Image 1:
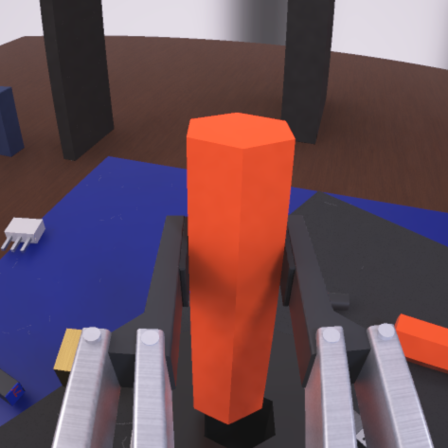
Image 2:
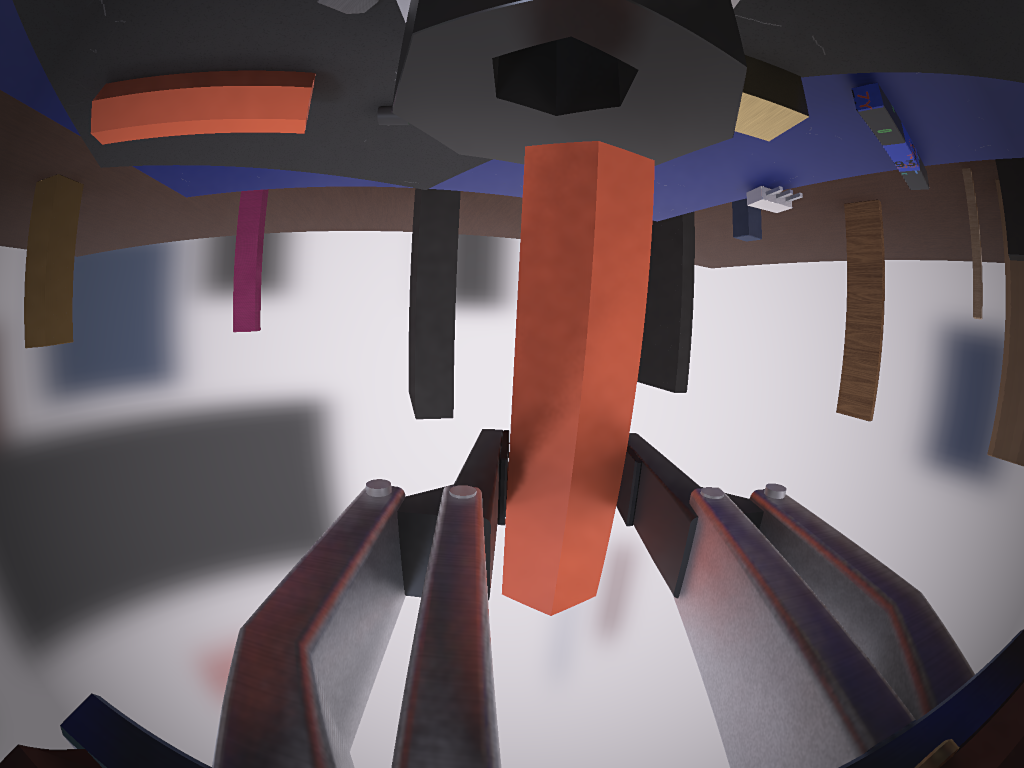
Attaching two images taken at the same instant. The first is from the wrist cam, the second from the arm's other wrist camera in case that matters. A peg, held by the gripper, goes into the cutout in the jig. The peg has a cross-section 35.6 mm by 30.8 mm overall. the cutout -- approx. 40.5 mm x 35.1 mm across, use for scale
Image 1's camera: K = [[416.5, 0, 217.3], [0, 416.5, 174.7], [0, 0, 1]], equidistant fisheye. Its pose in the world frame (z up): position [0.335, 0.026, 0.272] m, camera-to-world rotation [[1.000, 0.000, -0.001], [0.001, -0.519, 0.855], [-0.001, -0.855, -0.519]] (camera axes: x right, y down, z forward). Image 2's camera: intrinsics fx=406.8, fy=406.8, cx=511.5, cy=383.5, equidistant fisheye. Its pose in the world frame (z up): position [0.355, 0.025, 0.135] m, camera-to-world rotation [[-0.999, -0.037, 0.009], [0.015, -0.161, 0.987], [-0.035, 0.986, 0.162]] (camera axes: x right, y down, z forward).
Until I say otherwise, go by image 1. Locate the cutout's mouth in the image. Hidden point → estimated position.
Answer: (239, 418)
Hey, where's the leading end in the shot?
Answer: (227, 393)
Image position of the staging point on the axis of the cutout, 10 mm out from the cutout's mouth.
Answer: (240, 410)
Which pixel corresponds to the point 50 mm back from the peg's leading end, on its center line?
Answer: (231, 319)
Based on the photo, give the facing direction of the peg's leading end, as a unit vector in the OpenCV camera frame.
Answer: [-0.02, 0.91, 0.41]
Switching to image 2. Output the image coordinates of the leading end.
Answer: (585, 161)
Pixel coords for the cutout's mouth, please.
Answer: (562, 82)
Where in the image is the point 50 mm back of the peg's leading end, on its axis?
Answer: (573, 352)
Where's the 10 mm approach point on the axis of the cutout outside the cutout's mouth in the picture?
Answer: (562, 113)
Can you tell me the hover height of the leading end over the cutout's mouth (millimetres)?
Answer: 22 mm
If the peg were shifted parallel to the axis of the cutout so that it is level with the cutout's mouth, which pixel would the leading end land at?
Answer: (585, 90)
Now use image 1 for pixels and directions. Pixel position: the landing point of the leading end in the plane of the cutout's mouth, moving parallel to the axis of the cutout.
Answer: (226, 413)
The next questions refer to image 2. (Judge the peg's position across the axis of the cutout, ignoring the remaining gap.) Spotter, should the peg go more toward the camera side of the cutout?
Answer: Yes
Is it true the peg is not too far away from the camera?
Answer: No
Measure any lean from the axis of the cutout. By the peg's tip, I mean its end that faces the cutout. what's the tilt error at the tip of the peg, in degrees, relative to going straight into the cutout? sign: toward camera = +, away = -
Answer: +7°
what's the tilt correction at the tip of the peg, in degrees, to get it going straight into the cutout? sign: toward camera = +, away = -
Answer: -7°
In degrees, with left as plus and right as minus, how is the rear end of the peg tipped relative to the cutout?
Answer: +2°
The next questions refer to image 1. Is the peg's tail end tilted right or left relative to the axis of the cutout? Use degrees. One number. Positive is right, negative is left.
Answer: 0
